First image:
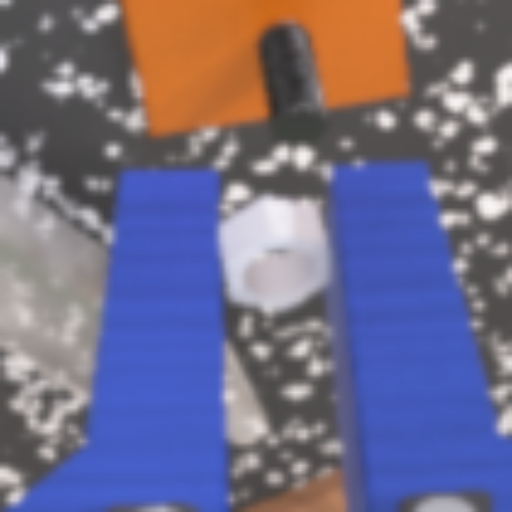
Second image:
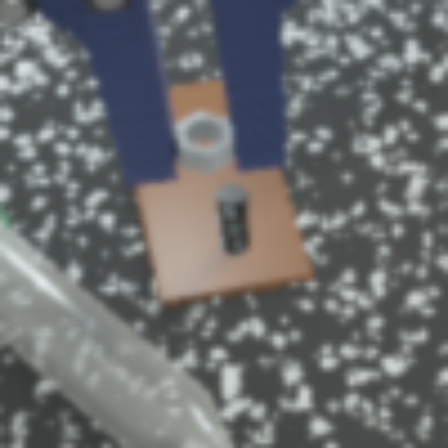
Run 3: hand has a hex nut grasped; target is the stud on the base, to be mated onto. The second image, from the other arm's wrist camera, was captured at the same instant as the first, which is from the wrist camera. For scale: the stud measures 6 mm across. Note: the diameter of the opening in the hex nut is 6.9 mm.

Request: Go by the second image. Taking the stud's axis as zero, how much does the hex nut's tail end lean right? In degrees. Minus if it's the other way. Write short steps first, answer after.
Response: Leading end at [204, 153]
10 mm back along its center line: [204, 112]
If it were straight, that would be at [200, 111]
The difference has a component of 4.0 px right
At about 5.83 px/mm, that's 4.0 / 5.83 = 0.7 mm
Its tail end leans asin(0.7 / 10) = 4° that way, so its leading end points left
Final answer: 4
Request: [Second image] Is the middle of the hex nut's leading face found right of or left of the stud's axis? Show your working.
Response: Leading end at [204, 153], stud at [231, 192]
Gap along the axis ≈ 12.3 mm
Pushed straight on, it lands at [208, 202]
Its miss has a component of 24.2 px left
Scale that way ≈ 5.47 px/mm
Offset = 24.2 / 5.47 = 4.4 mm
Final answer: left
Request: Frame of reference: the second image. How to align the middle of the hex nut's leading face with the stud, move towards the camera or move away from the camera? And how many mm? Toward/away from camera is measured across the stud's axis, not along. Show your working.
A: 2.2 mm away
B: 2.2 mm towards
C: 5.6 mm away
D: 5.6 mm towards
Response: The second image: leading end at [204, 153], stud at [231, 192]
The first image: leading end at [269, 233], stud at [300, 128]
Let g be the gap along the axis, d the offset away from the second image's camera, and s the offset to the right in the second image
s ≈ -4.4 mm
In the second image it looks 7.2 mm out along the axis: 0.71 g + 0.7 d + 0.01 s = 7.2
In the first image it looks 9.4 mm out along the axis: 0.68 g - 0.72 d + 0.12 s = 9.4
Solving: g = 12.3 mm, d = -2.2 mm
Final answer: A
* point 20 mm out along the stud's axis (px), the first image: [327, 273]
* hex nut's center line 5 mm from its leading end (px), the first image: [278, 271]
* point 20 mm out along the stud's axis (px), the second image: [226, 111]
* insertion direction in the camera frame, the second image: [0.03, 0.65, 0.76]
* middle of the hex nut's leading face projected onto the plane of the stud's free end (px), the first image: [255, 146]
